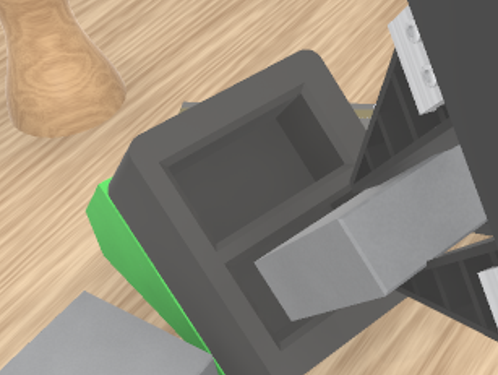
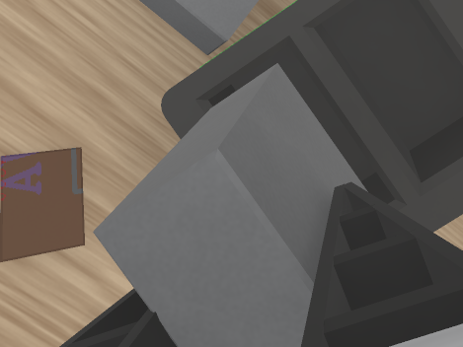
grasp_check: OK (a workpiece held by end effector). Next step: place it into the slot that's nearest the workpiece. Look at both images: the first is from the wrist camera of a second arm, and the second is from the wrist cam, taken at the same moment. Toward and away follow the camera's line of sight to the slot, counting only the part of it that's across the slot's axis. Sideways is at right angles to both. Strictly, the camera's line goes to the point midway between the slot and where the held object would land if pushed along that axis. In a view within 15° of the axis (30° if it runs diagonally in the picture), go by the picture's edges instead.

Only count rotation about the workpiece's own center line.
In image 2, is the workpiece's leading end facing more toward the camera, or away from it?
Away
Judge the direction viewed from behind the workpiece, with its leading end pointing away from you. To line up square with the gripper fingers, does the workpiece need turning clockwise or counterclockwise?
Clockwise
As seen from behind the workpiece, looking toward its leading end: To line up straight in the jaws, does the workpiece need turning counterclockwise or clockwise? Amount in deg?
14° clockwise
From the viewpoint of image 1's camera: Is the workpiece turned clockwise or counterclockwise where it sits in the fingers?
Counterclockwise
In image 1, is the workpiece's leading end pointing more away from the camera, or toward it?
Away
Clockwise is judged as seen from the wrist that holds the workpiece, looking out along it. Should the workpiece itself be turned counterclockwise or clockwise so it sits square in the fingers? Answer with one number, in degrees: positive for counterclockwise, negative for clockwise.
-14
